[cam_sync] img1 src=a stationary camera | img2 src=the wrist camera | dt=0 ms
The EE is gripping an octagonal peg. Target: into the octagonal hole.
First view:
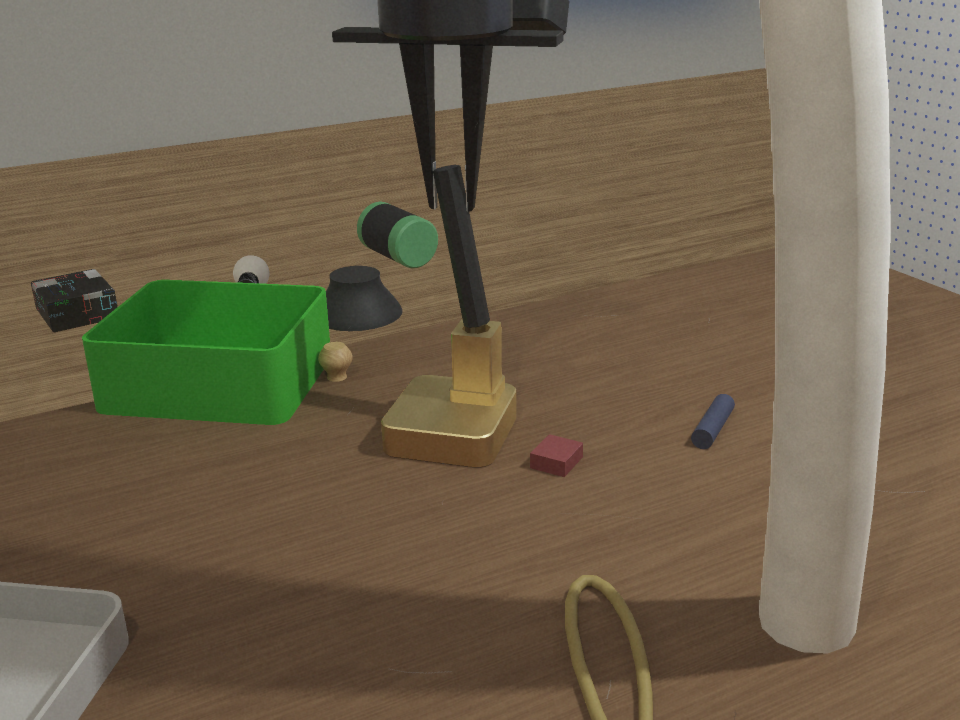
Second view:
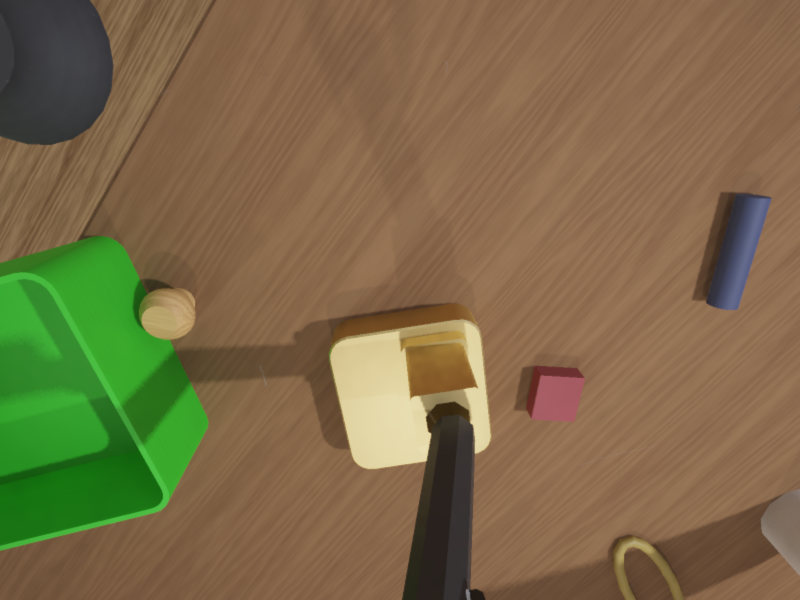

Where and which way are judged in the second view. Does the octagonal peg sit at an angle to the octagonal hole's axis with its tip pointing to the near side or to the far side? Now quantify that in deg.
4° to the far side
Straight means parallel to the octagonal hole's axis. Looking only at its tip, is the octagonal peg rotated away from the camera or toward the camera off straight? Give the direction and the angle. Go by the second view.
Away from the camera, 4°
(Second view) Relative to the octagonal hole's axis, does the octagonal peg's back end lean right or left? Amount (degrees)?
11° left
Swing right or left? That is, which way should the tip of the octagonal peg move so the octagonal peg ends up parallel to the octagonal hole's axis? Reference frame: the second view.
Left
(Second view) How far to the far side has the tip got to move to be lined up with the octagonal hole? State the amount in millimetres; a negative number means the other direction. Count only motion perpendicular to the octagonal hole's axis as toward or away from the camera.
-2.5
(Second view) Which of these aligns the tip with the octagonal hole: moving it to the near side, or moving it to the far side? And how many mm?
2.5 mm to the near side
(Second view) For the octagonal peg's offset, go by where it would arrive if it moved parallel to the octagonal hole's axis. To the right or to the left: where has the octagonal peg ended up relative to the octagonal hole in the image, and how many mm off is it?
To the right, 1.1 mm
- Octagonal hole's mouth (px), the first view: (476, 328)
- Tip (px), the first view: (477, 323)
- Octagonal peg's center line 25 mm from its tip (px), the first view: (469, 285)
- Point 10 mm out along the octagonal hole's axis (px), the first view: (476, 313)
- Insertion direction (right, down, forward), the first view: [0.02, 0.91, 0.42]
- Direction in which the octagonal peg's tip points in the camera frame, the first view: [0.18, 0.93, 0.32]
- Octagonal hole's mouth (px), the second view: (448, 421)
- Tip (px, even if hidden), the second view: (453, 432)
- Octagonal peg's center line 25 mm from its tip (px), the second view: (449, 476)
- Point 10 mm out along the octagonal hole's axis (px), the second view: (451, 437)
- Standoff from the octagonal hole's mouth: 4.1 mm
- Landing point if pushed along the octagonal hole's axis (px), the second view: (452, 426)
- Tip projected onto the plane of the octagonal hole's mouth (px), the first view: (477, 329)
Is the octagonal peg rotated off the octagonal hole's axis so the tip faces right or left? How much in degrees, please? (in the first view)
9° right
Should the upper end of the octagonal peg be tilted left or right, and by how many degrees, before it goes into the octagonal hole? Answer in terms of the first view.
Right, 9 degrees
